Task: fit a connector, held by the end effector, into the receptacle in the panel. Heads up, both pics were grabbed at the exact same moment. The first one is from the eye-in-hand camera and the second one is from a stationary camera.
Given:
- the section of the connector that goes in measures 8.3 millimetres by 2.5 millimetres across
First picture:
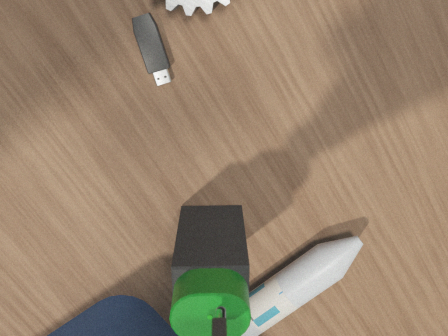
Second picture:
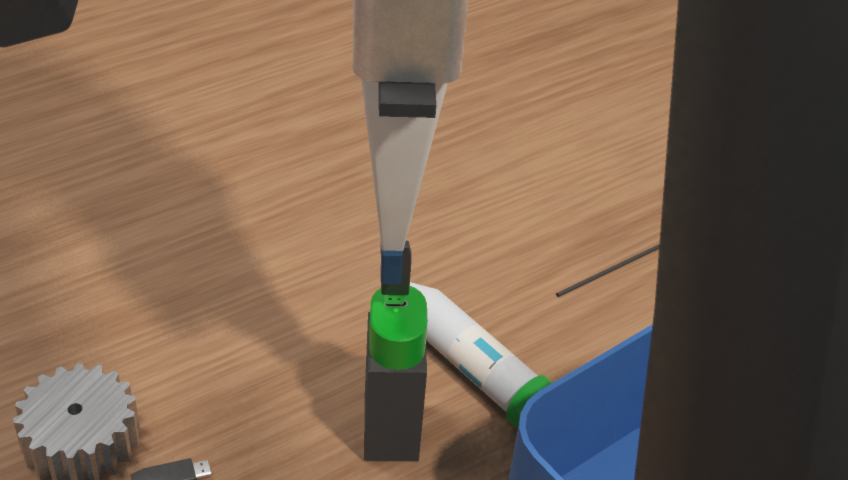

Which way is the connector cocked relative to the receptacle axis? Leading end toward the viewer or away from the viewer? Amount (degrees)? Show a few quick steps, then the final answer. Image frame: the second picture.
If it were straight, the connector would be seen about 43° from end-on
It's seen about 43° from end-on
Its rear end leans 43 - 43 = 0°
=> 0 degrees
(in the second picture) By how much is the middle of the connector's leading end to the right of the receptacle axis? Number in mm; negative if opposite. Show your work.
Leading end at [394, 302], receptacle at [395, 303]
Gap along the axis ≈ 1.3 mm
Pushed straight in, it lands at [394, 304]
Its miss has a component of 1.6 px to the left
Scale that way ≈ 2.4 px/mm
Offset = 1.6 / 2.4 = 0.7 mm
=> -0.7
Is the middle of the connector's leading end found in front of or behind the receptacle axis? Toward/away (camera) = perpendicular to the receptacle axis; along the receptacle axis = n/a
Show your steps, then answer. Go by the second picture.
The second picture: leading end at [394, 302], receptacle at [395, 303]
The first picture: leading end at [219, 317], receptacle at [220, 316]
Let g be the gap along the axis, d the offset away from the second picture's camera, and s the offset to the right in the second picture
s ≈ -0.7 mm
In the second picture it looks 0.3 mm out along the axis: 0.68 g + 0.73 d = 0.3
In the first picture it looks -0.7 mm across the axis (right is positive): 1.0 d - 0.07 s = -0.7
Solving: g = 1.2 mm, d = -0.7 mm
=> in front
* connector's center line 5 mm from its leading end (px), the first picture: [219, 325]
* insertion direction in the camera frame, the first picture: [-0.02, -0.34, 0.94]
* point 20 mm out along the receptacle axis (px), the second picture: [397, 269]
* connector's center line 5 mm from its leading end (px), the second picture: [394, 294]
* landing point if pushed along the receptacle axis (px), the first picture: [219, 315]
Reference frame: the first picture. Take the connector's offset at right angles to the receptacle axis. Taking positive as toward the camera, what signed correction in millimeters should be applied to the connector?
-0.7 mm
